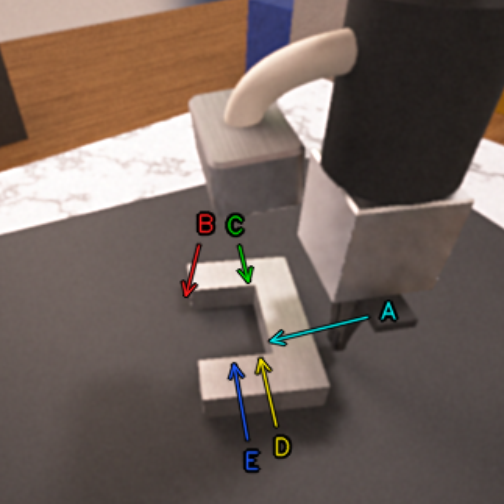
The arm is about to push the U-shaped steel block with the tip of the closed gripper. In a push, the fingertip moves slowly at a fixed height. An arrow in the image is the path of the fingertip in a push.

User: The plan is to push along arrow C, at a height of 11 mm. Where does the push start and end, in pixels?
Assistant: From (239, 246) to (248, 281)

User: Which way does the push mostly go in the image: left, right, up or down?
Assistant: down

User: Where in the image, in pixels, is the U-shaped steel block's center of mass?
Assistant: (258, 326)

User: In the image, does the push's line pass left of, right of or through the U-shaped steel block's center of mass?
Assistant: Through it

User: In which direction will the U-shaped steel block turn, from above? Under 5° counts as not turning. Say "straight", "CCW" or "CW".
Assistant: straight
